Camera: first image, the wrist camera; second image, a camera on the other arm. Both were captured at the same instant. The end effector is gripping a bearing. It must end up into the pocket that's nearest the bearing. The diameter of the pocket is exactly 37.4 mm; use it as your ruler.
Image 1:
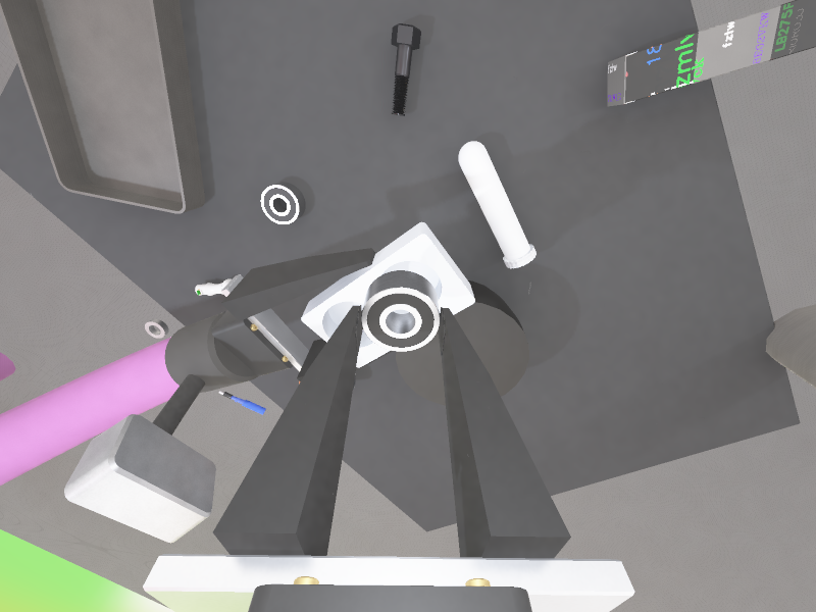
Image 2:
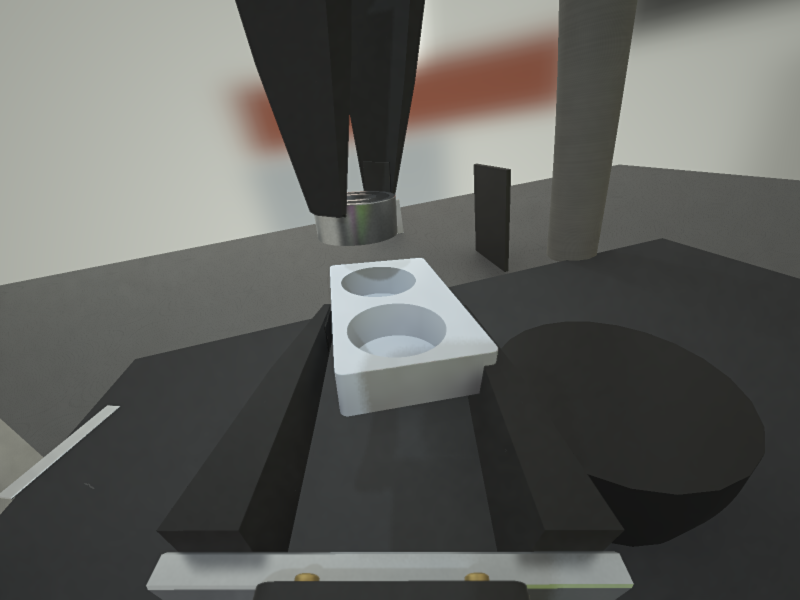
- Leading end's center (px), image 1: [401, 302]
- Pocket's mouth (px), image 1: [409, 289]
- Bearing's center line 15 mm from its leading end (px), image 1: [400, 320]
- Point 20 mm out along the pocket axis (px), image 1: [409, 309]
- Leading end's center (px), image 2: [358, 233]
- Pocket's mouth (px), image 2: [378, 280]
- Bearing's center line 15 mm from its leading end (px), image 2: [354, 200]
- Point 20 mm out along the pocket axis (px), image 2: [376, 241]
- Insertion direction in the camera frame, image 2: [0.01, 0.89, 0.46]
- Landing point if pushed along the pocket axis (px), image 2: [361, 281]
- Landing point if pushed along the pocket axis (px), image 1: [402, 278]
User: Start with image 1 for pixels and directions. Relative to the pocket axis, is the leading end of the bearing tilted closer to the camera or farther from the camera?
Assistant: Farther
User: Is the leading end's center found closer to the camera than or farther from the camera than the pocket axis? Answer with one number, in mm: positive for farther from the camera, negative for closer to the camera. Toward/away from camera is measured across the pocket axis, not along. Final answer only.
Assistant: -7.2
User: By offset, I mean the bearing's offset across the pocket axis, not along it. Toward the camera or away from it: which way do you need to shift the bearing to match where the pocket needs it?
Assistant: Away
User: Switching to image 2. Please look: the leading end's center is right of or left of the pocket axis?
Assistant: Left
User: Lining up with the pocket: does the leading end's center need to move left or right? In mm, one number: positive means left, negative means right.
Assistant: -8.4
